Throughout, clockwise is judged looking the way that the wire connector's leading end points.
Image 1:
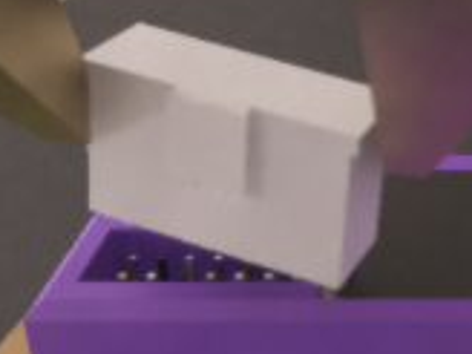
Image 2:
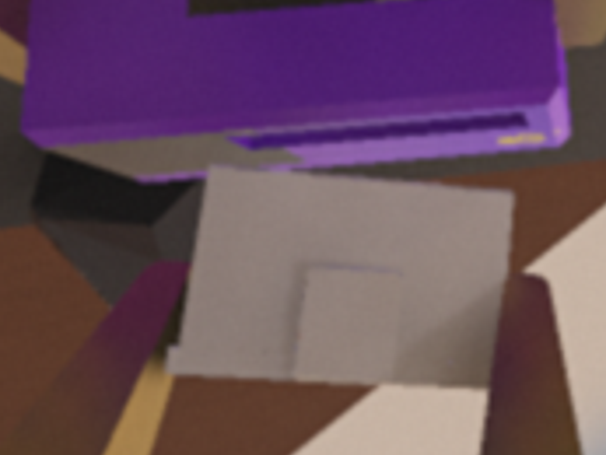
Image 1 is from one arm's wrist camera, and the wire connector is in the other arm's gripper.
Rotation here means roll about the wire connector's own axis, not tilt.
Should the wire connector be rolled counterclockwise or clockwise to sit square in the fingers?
Counterclockwise
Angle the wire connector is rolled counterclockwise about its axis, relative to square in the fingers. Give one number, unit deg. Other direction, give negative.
-17
